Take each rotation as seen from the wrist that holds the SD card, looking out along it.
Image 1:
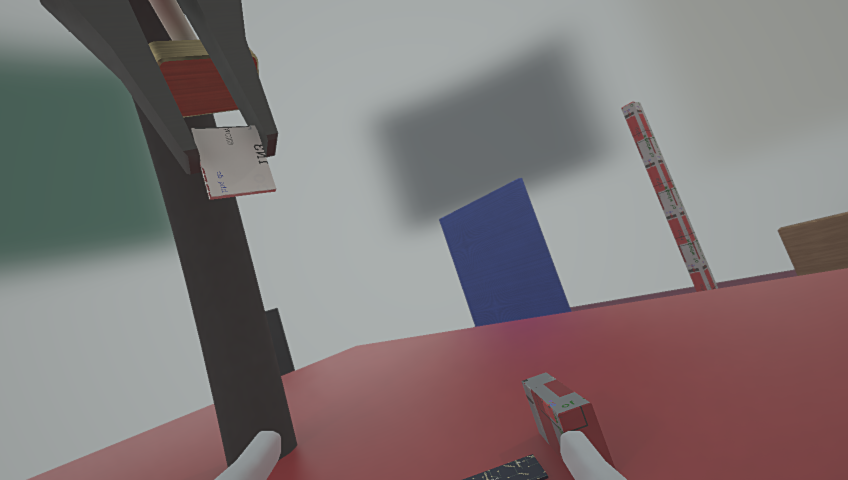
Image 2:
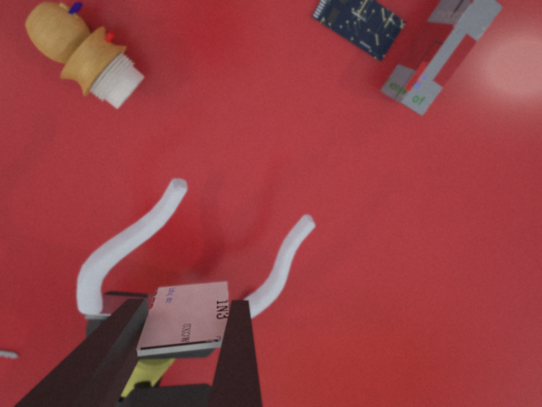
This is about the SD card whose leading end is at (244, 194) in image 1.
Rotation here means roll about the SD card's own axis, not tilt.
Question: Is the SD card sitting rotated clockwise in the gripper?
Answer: No
